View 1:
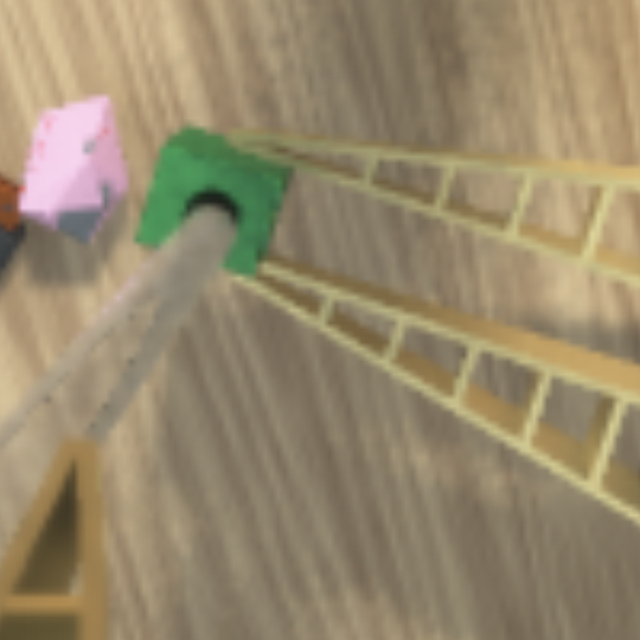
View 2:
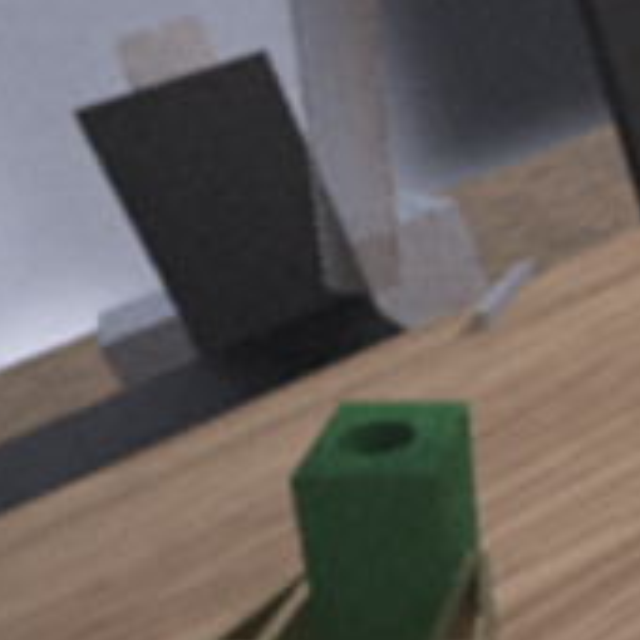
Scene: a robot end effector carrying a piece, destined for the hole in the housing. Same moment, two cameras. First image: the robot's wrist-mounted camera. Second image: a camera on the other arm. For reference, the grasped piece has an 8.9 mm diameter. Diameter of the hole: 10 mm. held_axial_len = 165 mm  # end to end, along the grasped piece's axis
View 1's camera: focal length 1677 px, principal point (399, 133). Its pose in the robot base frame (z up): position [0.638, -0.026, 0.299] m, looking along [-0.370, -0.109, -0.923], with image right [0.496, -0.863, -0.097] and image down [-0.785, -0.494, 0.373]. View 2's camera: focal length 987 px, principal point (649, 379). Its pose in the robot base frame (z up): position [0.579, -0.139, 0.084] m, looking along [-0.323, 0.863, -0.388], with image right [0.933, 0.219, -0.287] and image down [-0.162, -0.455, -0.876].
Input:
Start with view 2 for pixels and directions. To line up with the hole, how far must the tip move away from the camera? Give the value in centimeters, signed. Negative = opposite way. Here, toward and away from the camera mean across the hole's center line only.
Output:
0.22
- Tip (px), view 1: (208, 233)
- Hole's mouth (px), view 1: (212, 217)
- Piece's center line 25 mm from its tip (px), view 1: (186, 261)
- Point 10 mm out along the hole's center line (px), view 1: (204, 226)
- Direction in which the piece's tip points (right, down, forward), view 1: [0.01, -0.11, 0.99]
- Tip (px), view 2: (365, 281)
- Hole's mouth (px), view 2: (378, 437)
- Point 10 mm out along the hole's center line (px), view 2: (369, 367)
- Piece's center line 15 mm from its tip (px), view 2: (350, 157)
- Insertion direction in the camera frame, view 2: [0.00, 0.92, 0.40]
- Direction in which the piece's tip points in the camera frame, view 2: [0.00, 0.92, 0.40]
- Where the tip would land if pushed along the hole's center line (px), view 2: (385, 443)
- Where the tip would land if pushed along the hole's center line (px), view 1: (224, 212)

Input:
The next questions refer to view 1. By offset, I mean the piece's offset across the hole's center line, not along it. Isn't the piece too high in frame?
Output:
Yes

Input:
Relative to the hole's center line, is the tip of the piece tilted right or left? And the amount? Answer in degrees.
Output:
0°
